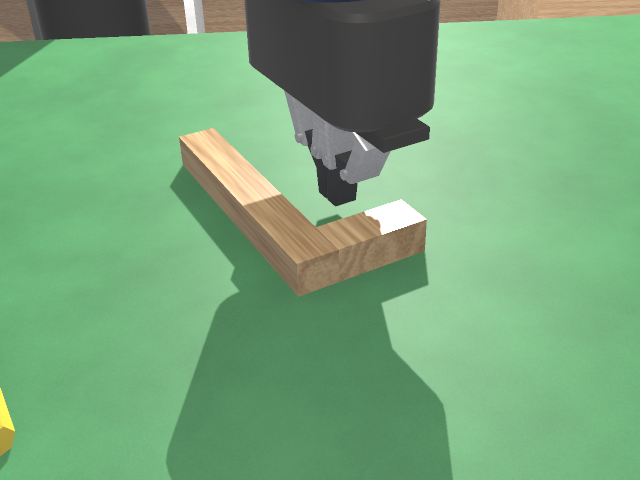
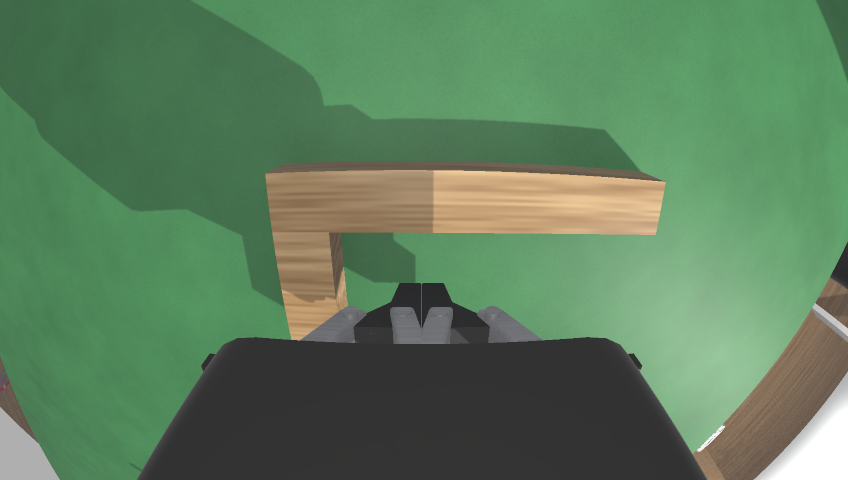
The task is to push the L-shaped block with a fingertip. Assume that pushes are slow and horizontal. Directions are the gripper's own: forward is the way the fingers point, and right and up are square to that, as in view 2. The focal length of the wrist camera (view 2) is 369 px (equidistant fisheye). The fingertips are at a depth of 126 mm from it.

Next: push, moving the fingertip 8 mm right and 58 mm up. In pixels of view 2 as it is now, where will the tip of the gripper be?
[449, 123]

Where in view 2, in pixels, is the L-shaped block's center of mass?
[432, 218]

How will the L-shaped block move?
It slides along with almost no turn.
